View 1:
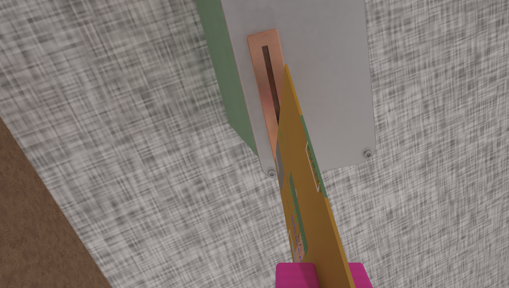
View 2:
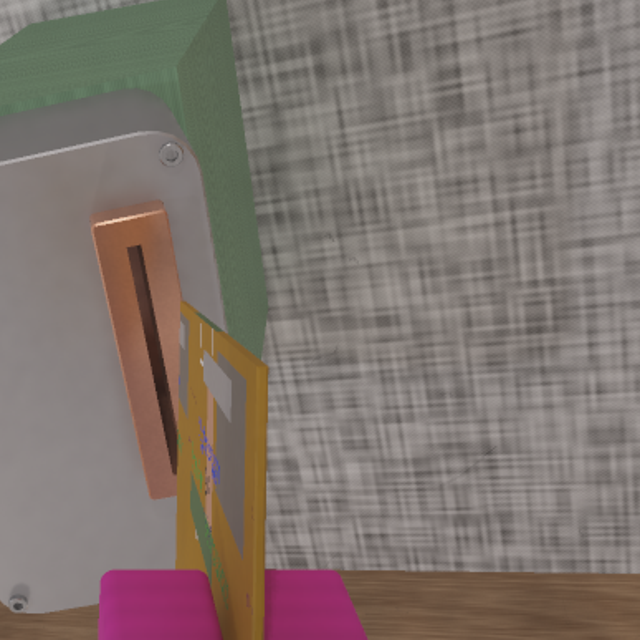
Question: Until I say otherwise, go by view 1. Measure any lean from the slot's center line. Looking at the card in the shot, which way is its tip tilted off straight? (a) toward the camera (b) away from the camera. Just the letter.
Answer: a
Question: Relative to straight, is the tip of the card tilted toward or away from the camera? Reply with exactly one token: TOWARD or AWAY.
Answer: TOWARD
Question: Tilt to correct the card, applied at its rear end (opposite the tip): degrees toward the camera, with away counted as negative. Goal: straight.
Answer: 24°
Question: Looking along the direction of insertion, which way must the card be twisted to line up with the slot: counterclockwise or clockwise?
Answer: counterclockwise
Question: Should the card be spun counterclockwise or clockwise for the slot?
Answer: Counterclockwise
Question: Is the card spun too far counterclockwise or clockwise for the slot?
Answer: Clockwise
